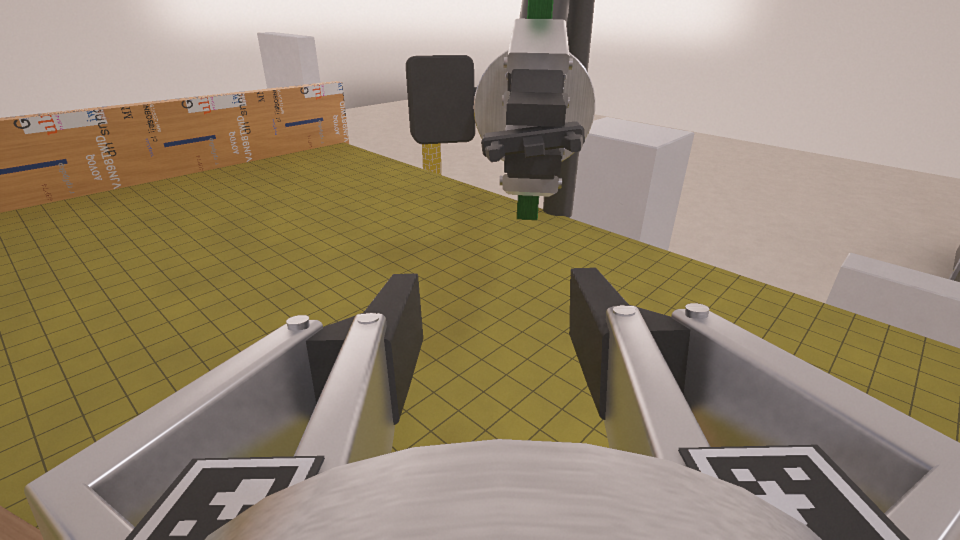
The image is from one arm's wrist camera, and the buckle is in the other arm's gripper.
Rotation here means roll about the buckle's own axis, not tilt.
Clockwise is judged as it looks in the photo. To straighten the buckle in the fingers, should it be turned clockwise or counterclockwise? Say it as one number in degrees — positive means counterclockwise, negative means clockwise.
-9
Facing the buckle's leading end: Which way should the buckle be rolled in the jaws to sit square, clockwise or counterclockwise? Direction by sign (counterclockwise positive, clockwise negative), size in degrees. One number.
-9
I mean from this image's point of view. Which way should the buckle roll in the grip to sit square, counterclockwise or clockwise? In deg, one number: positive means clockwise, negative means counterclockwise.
9
